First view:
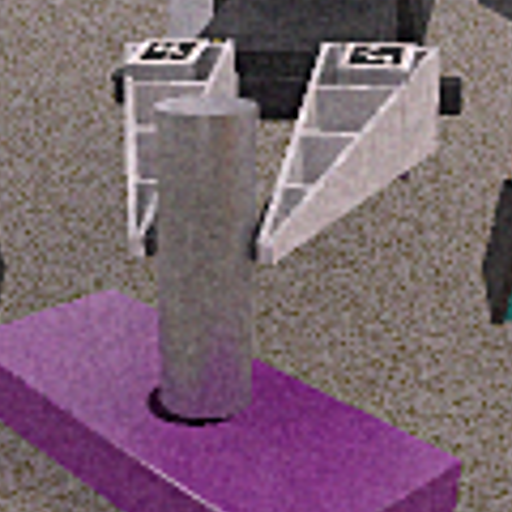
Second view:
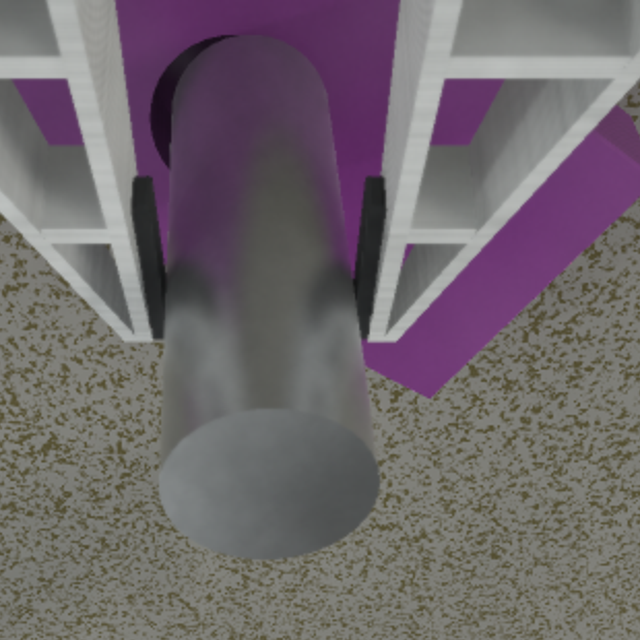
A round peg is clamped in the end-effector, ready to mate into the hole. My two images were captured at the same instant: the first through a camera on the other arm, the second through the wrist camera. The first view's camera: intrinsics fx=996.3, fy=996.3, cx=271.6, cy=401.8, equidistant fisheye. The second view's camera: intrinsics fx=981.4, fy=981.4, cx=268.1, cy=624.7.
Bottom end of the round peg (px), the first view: (206, 396)
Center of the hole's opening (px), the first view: (195, 400)
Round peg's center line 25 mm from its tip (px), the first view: (205, 283)
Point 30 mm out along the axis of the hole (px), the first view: (193, 264)
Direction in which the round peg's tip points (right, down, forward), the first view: [-0.03, 0.88, 0.47]
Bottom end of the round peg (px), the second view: (250, 117)
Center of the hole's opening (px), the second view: (234, 123)
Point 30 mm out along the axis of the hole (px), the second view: (240, 281)
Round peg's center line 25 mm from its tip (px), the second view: (257, 242)
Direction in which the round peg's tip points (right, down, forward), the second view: [-0.04, -0.82, 0.57]
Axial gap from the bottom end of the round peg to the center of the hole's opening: 1 mm
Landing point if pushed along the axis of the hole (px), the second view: (250, 114)
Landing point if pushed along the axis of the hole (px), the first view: (206, 399)

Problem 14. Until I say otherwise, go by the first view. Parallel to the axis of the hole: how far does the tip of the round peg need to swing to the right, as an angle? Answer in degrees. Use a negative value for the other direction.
0

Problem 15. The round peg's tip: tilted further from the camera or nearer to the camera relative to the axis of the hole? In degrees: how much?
1° nearer

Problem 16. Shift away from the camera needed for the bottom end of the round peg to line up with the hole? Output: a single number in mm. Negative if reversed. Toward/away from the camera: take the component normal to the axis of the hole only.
0

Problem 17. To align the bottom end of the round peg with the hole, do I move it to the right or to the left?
Left

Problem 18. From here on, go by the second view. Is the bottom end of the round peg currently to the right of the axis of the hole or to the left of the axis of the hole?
Right

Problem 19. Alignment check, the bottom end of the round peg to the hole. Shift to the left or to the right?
Left
